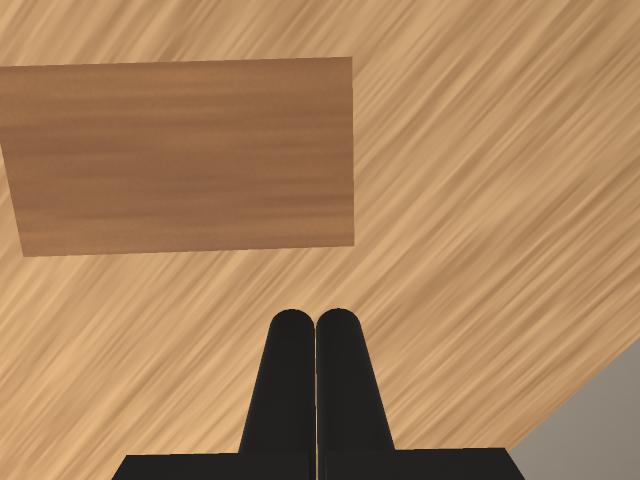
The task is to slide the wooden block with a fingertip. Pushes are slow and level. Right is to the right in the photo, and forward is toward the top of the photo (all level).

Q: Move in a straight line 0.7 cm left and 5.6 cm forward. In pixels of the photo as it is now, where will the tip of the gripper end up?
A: (285, 129)

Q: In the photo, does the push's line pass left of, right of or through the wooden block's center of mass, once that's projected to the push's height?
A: Right of it

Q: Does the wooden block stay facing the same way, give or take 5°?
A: No

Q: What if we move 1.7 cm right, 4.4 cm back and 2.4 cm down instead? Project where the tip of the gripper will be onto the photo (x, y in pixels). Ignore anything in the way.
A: (362, 414)

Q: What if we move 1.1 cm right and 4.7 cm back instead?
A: (349, 473)

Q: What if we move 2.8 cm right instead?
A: (412, 333)
